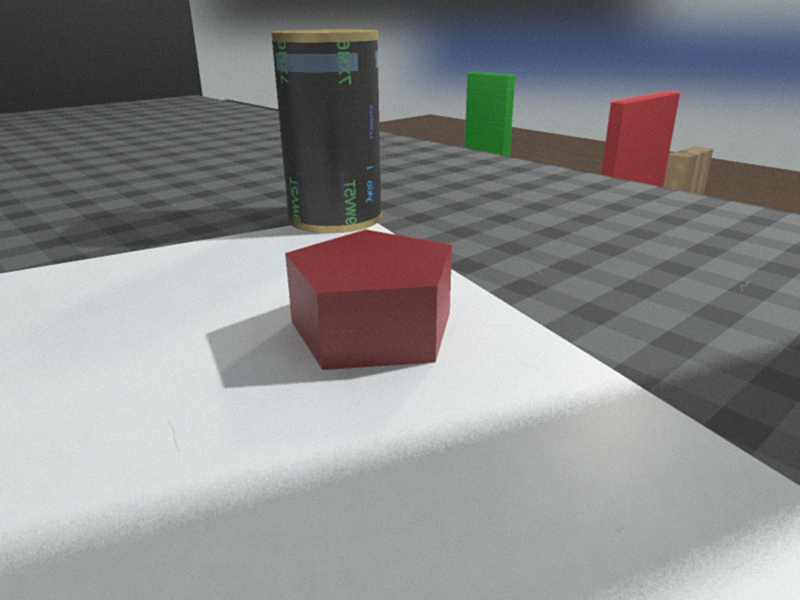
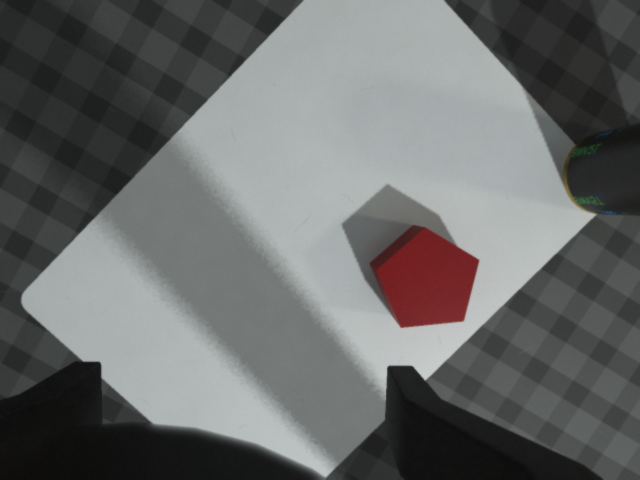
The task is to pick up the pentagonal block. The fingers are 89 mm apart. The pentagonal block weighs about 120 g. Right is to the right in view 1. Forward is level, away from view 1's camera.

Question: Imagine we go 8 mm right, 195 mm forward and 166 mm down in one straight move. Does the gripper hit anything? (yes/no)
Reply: yes
